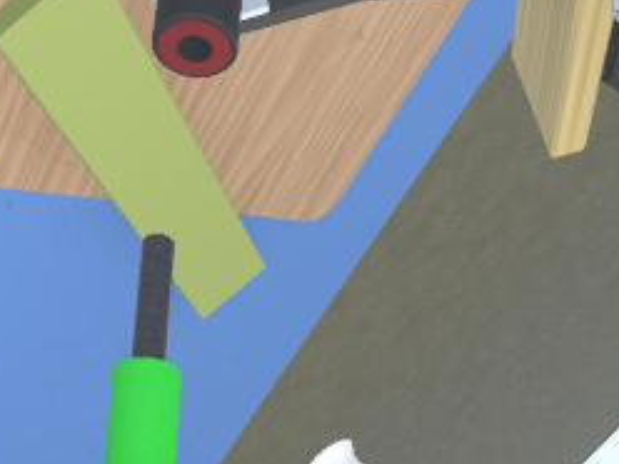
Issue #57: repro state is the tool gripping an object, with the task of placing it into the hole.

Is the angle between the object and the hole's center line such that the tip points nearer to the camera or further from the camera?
Further
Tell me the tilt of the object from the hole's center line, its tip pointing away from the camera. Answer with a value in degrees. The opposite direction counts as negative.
2.5
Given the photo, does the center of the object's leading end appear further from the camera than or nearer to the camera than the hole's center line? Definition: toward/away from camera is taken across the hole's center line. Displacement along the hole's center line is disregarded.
Further
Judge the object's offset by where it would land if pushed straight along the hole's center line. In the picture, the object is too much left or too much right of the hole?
Too much left
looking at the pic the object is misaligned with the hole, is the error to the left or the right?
to the left
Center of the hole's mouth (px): [194, 49]
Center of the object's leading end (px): [158, 239]
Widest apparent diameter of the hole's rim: 37 px
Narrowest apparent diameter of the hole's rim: 27 px
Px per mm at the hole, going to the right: 7.9
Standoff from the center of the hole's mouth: 2.7 cm
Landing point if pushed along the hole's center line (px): [178, 59]
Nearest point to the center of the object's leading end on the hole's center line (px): [176, 231]
